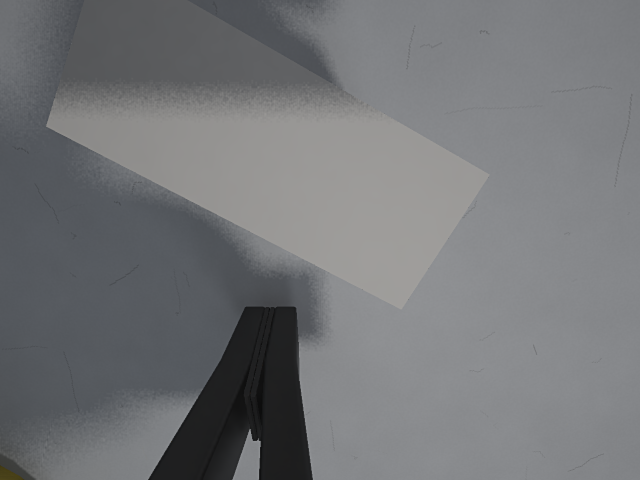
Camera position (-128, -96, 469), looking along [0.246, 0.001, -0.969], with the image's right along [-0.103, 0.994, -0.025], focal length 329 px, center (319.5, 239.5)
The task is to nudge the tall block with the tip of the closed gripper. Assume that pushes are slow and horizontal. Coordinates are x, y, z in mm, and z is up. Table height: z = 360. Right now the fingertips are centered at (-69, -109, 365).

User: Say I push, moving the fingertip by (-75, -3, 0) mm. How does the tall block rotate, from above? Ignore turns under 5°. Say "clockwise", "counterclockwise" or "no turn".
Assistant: clockwise
